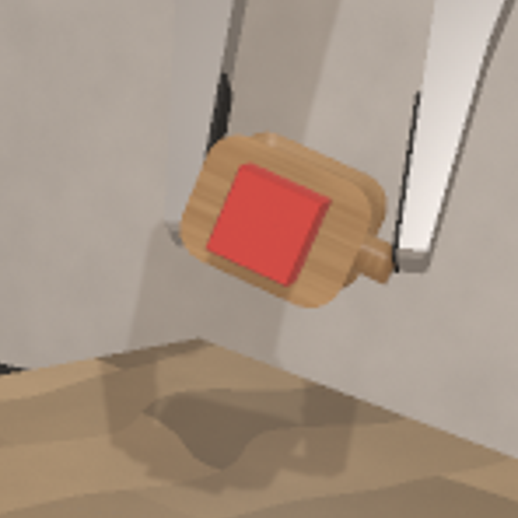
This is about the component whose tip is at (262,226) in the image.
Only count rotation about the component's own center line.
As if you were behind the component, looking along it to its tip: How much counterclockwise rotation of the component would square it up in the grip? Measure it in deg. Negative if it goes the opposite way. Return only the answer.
-18
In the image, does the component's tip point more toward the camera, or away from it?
Toward
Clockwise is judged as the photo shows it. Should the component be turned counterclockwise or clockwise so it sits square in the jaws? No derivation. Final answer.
Counterclockwise
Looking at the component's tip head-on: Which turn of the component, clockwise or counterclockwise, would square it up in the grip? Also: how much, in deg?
Counterclockwise, 18 deg
